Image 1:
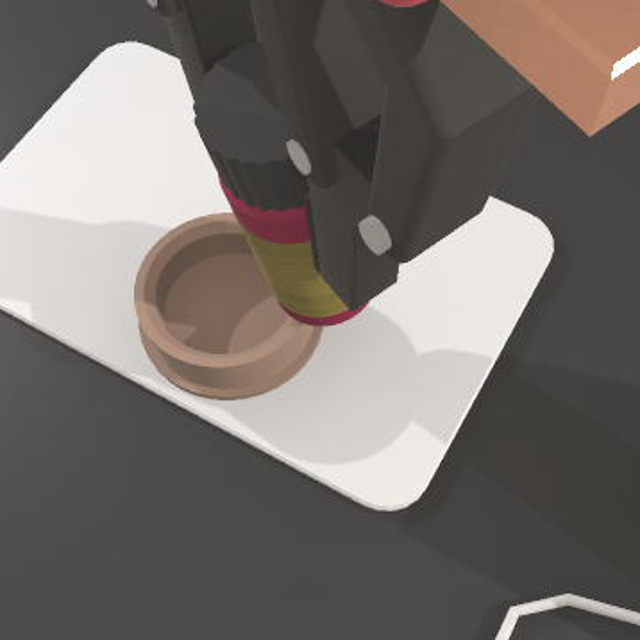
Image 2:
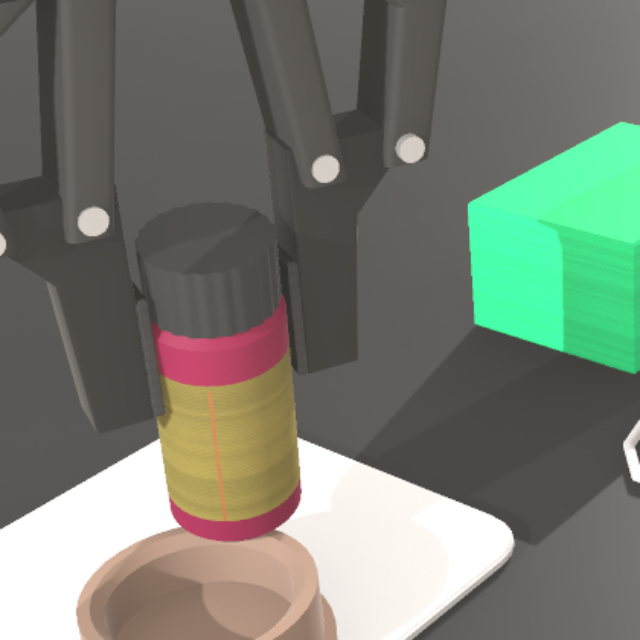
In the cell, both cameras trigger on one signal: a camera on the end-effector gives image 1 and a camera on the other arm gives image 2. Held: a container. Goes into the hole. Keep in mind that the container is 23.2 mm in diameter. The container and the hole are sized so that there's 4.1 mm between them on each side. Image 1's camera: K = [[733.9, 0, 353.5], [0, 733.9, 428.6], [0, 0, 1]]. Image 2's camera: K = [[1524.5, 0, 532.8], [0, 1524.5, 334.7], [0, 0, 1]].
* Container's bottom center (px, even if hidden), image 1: (326, 281)
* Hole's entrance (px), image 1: (223, 286)
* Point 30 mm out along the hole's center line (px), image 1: (196, 198)
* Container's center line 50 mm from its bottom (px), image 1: (275, 129)
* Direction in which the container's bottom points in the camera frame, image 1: [0.12, 0.28, 0.95]
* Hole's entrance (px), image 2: (198, 590)
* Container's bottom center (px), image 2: (237, 505)
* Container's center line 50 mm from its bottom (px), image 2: (209, 271)
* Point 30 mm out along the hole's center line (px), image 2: (172, 436)
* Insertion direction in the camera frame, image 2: [0.04, 0.88, 0.46]
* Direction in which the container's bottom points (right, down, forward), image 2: [-0.02, 0.82, 0.58]
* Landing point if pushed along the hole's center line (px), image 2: (238, 512)
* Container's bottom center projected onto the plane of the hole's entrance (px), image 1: (326, 285)
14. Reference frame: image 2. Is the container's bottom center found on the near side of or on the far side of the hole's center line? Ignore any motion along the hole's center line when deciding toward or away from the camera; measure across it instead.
Far side
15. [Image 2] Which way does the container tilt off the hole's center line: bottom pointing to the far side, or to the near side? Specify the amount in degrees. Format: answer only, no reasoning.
Far side, 8°
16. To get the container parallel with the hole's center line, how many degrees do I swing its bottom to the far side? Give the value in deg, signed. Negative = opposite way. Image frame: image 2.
-8
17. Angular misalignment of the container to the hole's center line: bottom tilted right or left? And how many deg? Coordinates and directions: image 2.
Left, 1°
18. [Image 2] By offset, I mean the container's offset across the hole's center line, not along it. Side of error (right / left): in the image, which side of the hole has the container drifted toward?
Right
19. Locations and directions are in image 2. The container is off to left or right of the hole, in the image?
Right
